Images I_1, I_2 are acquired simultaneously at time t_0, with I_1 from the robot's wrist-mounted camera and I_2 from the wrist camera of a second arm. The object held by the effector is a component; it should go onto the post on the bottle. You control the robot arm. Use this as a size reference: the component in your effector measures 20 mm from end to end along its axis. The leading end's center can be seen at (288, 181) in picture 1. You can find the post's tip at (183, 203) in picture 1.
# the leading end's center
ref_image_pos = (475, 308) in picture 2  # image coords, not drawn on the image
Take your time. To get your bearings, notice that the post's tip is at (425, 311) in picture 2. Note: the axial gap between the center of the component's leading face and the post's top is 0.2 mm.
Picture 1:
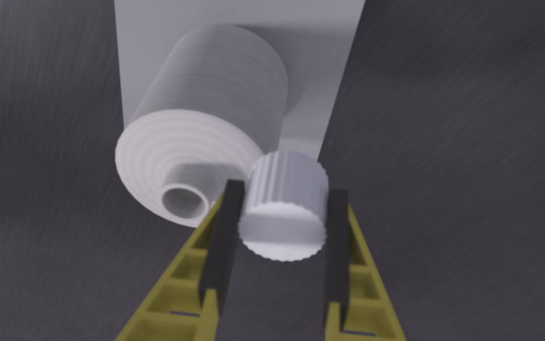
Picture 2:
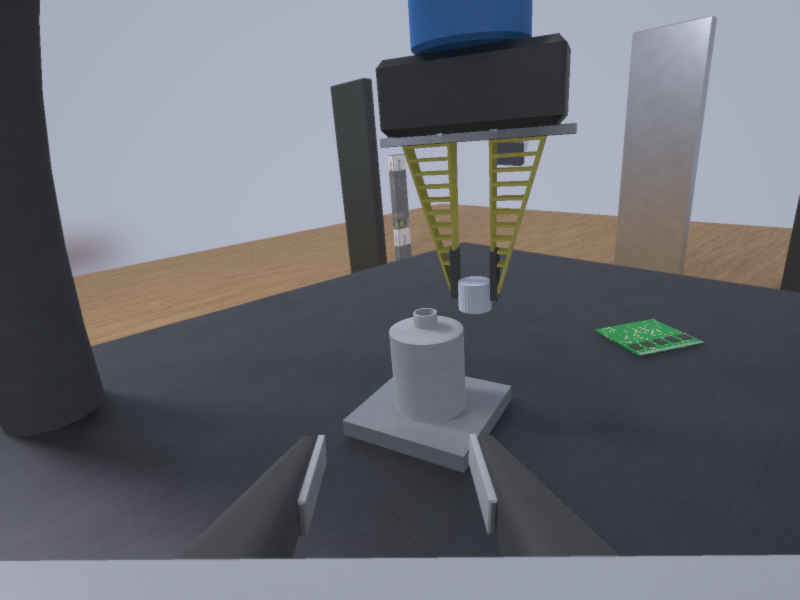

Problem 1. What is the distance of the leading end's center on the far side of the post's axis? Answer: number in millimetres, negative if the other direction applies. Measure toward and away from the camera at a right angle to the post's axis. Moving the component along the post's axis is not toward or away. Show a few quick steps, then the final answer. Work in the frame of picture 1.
Picture 1: leading end at (288, 181), post at (183, 203)
Picture 2: leading end at (475, 308), post at (425, 311)
Let g be the gap along the axis, d the offset away from picture 1's camera, and s the offset to the right in picture 1
s ≈ 29.5 mm
In picture 1 it looks -16.1 mm out along the axis: 0.75 g + 0.65 d - 0.09 s = -16.1
In picture 2 it looks 0.7 mm out along the axis: 0.94 g - 0.3 d - 0.19 s = 0.7
Solving: g = 0.1 mm, d = -20.8 mm
So: -20.8
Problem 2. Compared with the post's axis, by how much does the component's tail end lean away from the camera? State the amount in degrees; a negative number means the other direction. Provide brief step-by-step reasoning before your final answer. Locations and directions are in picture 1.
Leading end at (288, 181)
20 mm back along its center line: (281, 232)
If it were straight, that would be at (281, 232)
The difference has a component of 0.0 px away from the camera
At about 2.54 px/mm, that's 0.0 / 2.54 = 0.0 mm
Its tail end leans asin(0.0 / 20) = 0° that way
So: 0
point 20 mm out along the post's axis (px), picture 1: (165, 253)
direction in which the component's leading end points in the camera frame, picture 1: [0.11, -0.66, 0.74]
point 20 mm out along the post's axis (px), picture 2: (423, 285)
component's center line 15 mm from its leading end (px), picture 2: (474, 288)
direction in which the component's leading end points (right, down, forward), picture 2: [0.07, 0.94, 0.33]
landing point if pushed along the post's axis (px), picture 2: (475, 308)
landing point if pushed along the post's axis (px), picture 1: (288, 180)
